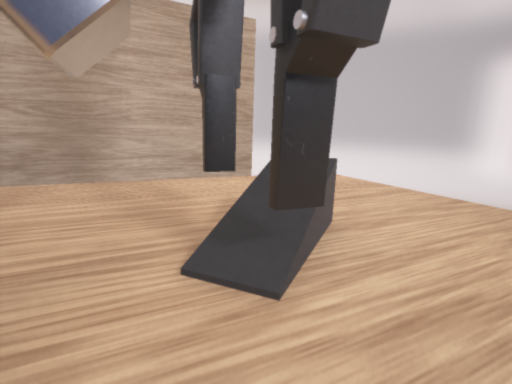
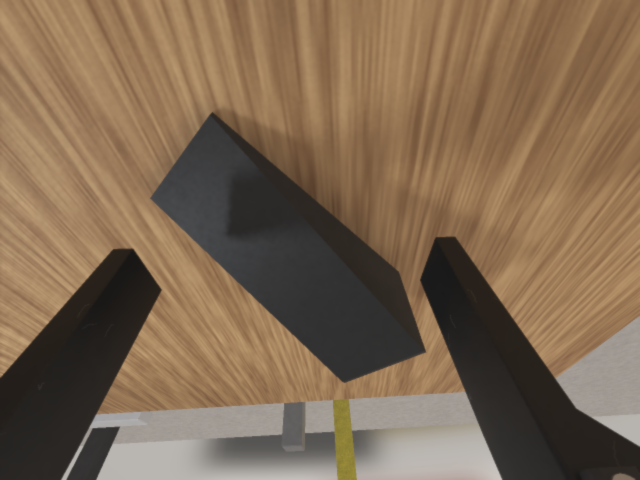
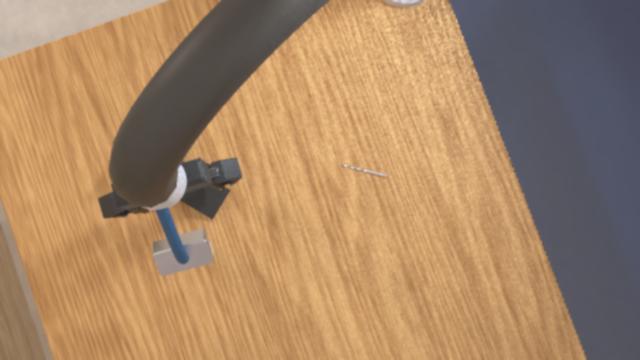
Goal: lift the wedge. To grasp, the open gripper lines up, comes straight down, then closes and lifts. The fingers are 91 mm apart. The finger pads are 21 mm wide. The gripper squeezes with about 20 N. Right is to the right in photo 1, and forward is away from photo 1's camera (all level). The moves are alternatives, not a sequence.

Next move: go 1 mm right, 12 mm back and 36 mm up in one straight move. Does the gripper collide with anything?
No

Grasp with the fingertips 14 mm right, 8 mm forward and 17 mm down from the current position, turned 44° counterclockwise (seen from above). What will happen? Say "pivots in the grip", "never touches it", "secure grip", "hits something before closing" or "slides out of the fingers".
secure grip

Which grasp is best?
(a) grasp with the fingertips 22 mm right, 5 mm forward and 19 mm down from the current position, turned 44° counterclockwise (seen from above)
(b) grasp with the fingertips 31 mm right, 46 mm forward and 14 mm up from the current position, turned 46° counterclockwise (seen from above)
(a)

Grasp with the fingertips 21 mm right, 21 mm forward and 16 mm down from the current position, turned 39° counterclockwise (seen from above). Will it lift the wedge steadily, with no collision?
Yes

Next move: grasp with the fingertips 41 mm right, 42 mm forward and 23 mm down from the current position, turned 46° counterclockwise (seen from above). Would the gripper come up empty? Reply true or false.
false

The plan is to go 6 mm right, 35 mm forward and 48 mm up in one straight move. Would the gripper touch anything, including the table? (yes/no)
no

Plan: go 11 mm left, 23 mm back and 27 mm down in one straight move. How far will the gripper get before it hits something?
All the way

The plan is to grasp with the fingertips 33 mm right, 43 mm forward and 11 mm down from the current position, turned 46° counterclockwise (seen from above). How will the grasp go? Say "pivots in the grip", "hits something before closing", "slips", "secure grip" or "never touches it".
secure grip

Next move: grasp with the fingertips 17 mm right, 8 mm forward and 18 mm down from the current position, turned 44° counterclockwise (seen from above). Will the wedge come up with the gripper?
Yes
